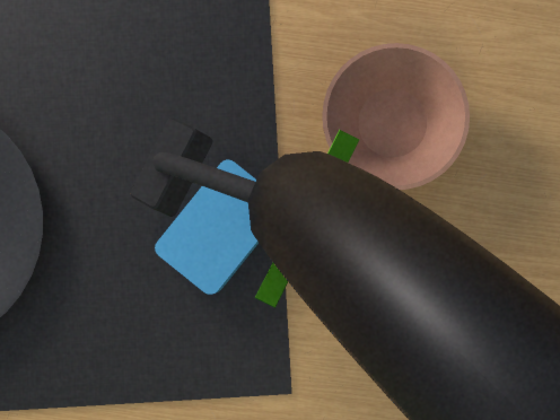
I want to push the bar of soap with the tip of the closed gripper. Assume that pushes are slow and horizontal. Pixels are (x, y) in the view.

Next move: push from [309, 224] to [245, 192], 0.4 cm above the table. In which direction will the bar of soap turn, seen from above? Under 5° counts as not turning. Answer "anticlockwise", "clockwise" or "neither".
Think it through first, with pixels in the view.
In the view, it goes mostly left.
The center of mass is at [220, 227].
The push's line passes above the center of mass.
Pushing left, above the center of mass, turns it counterclockwise.
Answer: anticlockwise
